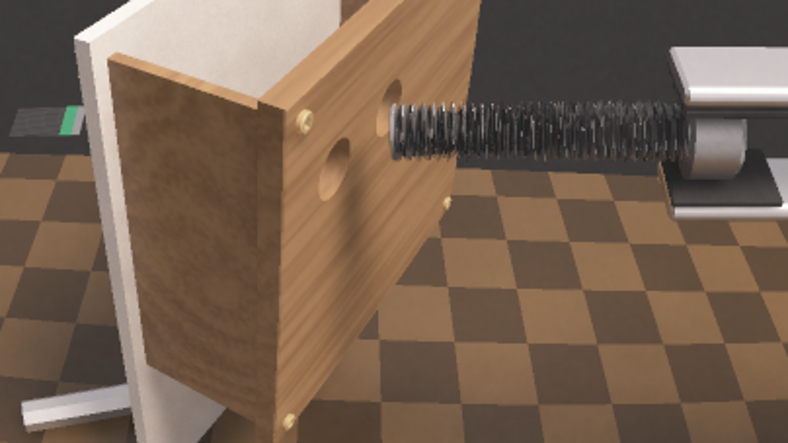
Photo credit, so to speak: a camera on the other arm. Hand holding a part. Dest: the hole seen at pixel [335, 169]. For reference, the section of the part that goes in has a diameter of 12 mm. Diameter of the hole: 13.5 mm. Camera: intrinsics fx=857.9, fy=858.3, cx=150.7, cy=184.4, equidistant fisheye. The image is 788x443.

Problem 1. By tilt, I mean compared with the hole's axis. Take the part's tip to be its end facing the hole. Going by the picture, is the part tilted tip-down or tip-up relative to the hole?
tip-down
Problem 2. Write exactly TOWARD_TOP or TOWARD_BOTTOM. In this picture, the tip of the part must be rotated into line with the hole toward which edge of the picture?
TOWARD_TOP
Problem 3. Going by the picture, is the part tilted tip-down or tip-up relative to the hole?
tip-down
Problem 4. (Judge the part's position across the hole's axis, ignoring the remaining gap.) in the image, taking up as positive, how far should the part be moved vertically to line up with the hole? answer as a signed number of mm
-10.8 mm
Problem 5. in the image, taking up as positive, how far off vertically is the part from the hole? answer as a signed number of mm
+10.8 mm
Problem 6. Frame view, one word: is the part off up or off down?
up
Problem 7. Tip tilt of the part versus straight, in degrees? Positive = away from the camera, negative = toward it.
-9.4°
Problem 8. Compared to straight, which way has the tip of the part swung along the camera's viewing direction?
Toward the camera
